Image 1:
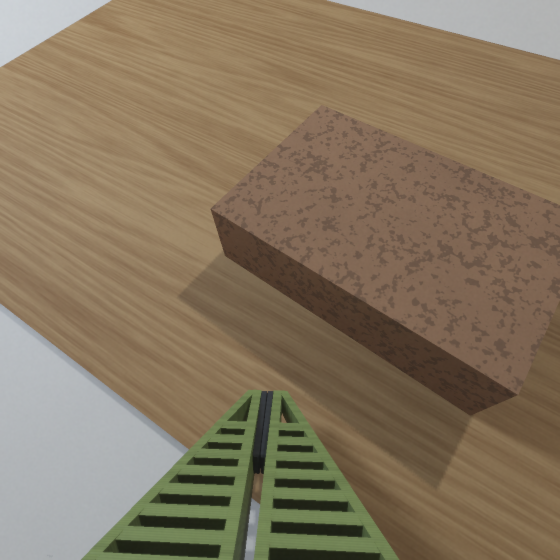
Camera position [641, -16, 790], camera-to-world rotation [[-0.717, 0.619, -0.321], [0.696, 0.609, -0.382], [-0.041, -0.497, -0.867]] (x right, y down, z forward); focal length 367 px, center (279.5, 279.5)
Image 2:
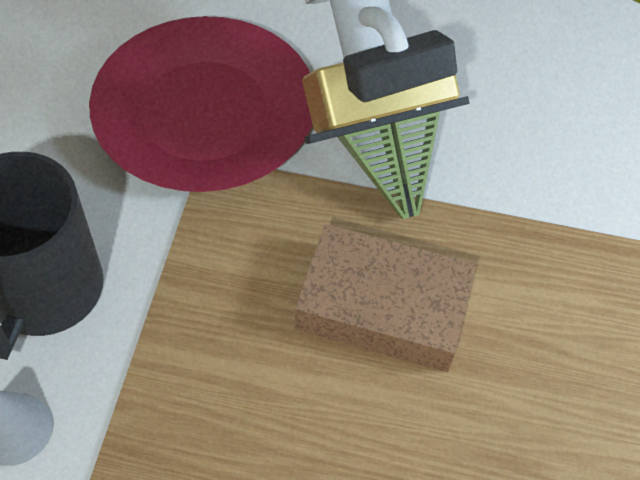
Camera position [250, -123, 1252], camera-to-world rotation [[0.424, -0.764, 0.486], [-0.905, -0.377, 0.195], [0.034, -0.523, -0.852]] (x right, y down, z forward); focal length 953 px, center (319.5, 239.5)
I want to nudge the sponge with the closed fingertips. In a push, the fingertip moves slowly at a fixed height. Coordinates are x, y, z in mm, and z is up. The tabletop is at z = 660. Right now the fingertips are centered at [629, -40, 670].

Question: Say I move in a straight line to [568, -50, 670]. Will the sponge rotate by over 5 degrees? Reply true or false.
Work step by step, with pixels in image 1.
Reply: The push goes from [267, 398] to [367, 264].
In image 1, it goes mostly up.
The center of mass is at [386, 240]. Projected to the push's height, it's at [383, 247].
The push's line passes through the center of mass.
Pushing up, through the center of mass, slides it with almost no turn.
Answer: false
